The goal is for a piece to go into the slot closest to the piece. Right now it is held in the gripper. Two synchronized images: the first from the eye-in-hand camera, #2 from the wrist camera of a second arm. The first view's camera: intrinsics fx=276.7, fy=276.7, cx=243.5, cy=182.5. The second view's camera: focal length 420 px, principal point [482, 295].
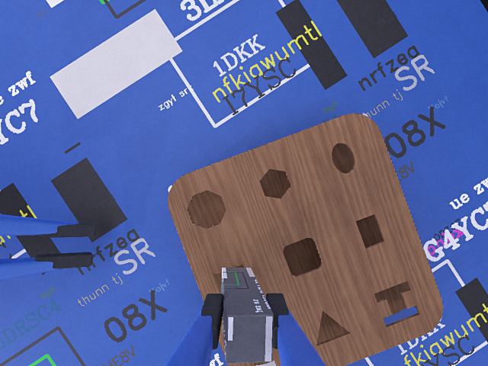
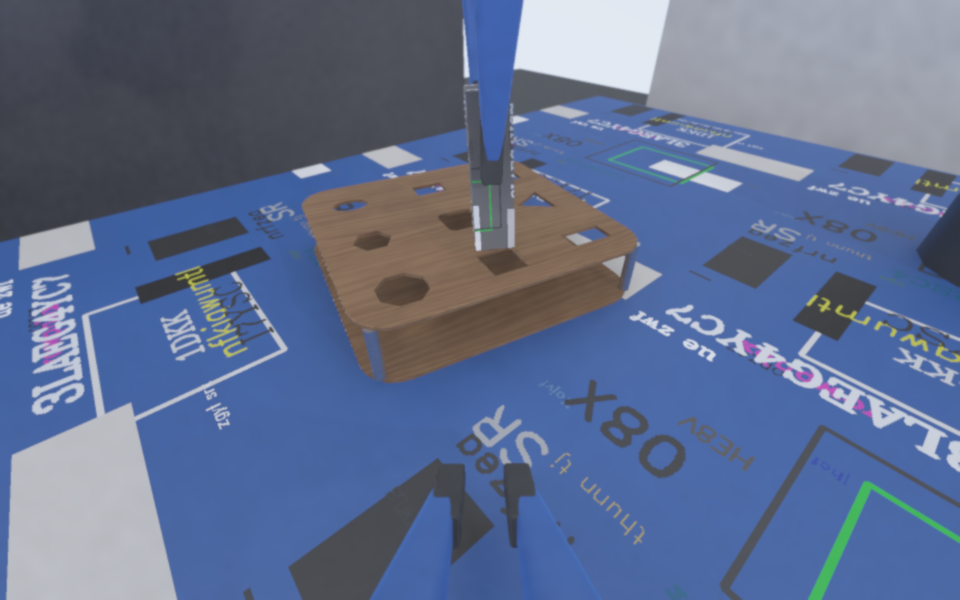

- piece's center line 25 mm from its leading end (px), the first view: [240, 300]
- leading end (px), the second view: [493, 241]
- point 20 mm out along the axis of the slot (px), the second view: [503, 215]
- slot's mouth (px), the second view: [502, 259]
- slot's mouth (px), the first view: [234, 283]
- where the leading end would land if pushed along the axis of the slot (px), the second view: [493, 259]
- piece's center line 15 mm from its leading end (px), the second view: [491, 205]
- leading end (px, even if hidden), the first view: [235, 281]
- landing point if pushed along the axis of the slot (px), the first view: [235, 276]
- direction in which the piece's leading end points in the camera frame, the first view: [-0.11, 0.03, 0.99]

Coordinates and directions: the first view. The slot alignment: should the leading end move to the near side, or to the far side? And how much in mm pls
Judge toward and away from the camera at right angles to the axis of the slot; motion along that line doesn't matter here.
3.8 mm to the far side

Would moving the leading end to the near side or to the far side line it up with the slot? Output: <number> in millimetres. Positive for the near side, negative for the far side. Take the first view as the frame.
-3.8

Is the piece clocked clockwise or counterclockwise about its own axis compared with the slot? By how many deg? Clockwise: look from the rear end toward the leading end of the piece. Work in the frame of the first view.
22° clockwise
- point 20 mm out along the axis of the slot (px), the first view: [233, 298]

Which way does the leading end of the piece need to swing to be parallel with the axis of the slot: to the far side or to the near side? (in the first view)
near side

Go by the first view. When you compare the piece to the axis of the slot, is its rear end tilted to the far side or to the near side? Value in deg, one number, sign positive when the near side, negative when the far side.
3
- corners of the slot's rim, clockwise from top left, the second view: [476, 255], [509, 246], [528, 263], [495, 274]
